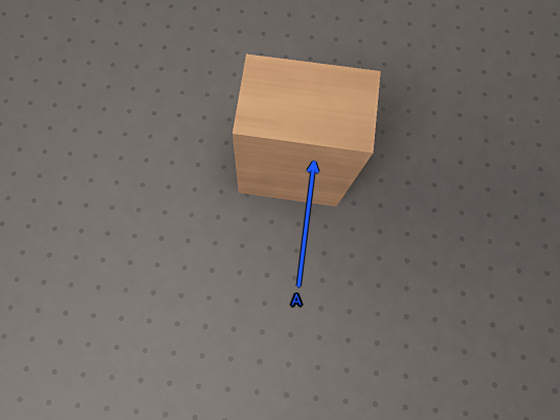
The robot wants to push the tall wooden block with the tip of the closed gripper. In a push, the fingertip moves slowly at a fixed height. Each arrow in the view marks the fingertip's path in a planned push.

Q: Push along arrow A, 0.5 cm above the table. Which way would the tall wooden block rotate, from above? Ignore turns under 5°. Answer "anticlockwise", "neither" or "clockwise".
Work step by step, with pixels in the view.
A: The push goes from (298, 285) to (313, 162).
In the view, it goes mostly up.
The center of mass is at (298, 141). Projected to the push's height, it's at (292, 165).
The push's line passes right of the center of mass.
Pushing up, right of the center of mass, turns it counterclockwise.
Answer: anticlockwise
